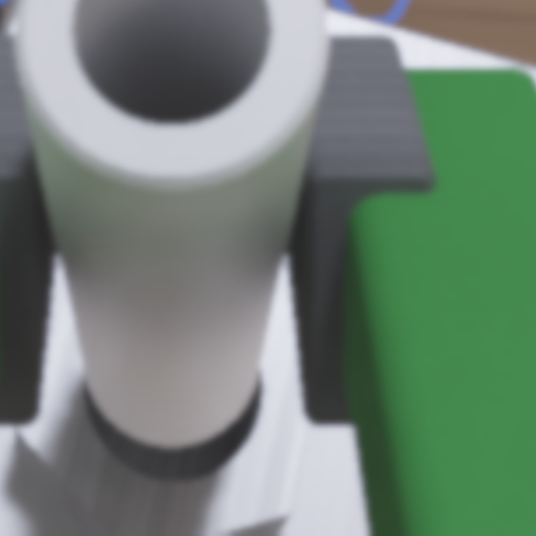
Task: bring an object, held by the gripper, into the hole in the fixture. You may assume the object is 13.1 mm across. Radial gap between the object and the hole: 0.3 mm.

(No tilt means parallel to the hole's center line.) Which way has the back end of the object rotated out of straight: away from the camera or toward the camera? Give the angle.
Toward the camera, 6°
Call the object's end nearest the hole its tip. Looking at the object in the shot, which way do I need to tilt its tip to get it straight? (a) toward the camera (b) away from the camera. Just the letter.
a
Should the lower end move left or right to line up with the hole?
right
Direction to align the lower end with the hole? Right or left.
right
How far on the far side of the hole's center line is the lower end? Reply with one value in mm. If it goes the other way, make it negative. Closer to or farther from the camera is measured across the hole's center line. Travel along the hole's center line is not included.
+0.3
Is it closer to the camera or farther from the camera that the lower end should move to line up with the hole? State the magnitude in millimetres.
closer, 0.3 mm
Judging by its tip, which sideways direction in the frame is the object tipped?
Right
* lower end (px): (171, 347)
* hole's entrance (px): (174, 383)
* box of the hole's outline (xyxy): [84, 291, 263, 481]
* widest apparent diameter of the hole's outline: 192 px
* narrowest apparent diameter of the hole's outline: 179 px
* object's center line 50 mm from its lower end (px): (171, 145)
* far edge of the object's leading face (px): (199, 258)
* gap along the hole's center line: 7.1 mm
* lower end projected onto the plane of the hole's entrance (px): (163, 374)
